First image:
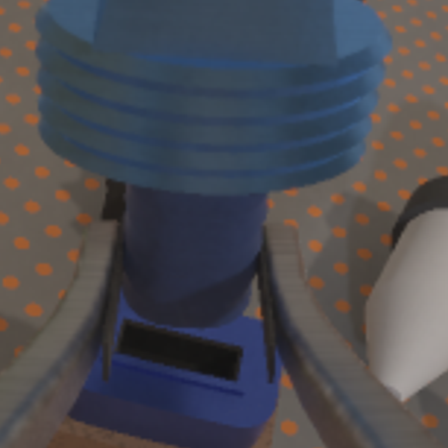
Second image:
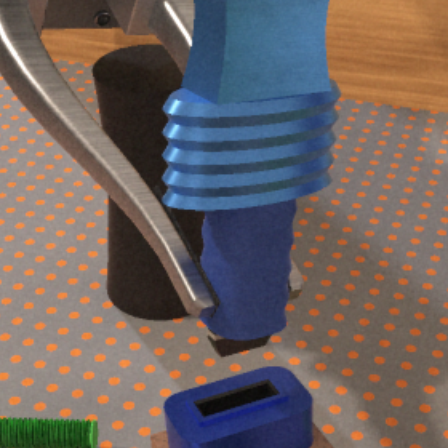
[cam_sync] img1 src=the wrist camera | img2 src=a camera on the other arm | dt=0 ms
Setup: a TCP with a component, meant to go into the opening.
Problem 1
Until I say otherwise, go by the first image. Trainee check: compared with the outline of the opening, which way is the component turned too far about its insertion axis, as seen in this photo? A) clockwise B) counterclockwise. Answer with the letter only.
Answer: B

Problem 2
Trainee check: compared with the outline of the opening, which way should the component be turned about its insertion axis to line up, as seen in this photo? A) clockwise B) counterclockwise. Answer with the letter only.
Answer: A

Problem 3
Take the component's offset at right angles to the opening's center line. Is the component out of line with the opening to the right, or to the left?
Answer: left

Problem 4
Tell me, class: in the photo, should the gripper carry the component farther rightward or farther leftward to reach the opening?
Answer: It should carry it farther rightward.

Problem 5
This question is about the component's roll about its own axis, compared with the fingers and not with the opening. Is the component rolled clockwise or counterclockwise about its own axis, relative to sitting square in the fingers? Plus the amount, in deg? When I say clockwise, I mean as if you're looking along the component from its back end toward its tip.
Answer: Clockwise, 1°

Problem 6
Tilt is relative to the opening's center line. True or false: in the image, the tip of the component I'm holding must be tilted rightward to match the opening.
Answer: False

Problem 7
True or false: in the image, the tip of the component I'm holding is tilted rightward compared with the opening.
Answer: True
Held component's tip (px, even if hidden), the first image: (184, 304)
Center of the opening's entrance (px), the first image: (179, 350)
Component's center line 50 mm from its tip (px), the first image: (209, 78)
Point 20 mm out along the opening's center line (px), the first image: (204, 286)
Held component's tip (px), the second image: (240, 349)
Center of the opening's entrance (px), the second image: (236, 397)
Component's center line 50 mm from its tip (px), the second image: (253, 138)
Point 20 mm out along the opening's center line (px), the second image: (231, 327)
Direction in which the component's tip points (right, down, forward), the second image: [-0.04, 0.85, 0.53]
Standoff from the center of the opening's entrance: 14 mm
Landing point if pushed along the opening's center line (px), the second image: (244, 395)
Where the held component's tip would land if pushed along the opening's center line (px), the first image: (168, 346)

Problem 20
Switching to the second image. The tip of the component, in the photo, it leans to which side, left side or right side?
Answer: left
